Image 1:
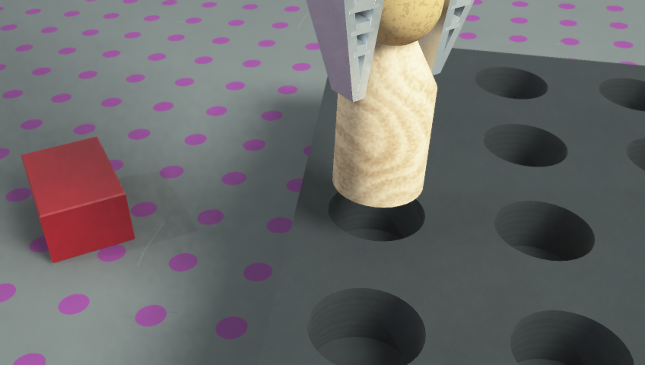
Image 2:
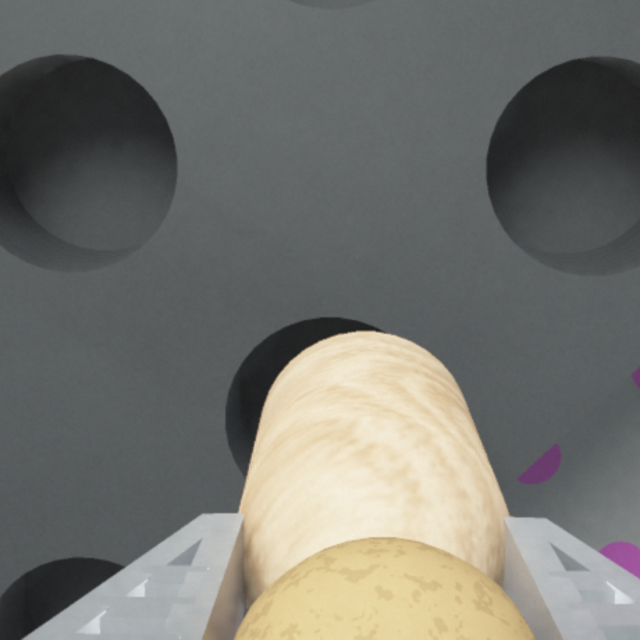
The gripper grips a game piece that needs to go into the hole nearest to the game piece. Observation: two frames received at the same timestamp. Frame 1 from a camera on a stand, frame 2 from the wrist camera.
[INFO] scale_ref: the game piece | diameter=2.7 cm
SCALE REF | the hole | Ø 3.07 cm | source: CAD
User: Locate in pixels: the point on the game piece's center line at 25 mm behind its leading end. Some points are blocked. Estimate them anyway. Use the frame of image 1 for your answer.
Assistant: (385, 108)
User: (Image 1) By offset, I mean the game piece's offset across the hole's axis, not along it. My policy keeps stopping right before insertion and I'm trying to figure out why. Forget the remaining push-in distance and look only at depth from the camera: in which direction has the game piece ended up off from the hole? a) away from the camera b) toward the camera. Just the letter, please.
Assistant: b
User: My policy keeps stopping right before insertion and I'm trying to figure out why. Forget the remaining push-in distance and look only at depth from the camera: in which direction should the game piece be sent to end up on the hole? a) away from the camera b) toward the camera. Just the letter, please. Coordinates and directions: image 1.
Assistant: a
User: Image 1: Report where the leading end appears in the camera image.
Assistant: (377, 182)
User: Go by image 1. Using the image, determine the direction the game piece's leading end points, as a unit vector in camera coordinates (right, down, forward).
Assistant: [-0.04, 0.83, 0.56]
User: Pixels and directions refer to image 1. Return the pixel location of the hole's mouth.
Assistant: (376, 211)
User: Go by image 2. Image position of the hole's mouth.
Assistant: (330, 420)
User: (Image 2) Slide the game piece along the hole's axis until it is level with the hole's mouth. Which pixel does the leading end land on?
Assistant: (363, 396)
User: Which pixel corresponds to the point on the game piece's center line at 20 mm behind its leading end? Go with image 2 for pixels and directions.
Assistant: (369, 497)
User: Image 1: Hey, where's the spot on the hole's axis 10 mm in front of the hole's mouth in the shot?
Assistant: (379, 184)
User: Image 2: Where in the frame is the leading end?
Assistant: (365, 432)
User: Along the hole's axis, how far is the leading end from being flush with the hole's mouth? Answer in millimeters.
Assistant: 15 mm
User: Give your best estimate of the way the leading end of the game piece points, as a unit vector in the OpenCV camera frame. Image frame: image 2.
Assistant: [0.01, -0.14, 0.99]
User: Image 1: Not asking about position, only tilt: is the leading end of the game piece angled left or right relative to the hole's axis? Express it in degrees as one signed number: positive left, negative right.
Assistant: 0
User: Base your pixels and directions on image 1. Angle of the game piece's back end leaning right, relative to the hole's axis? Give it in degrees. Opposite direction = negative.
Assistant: 0
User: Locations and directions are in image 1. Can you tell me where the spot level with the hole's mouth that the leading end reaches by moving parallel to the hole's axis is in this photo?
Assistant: (373, 222)
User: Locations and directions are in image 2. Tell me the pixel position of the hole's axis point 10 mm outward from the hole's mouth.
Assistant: (328, 445)
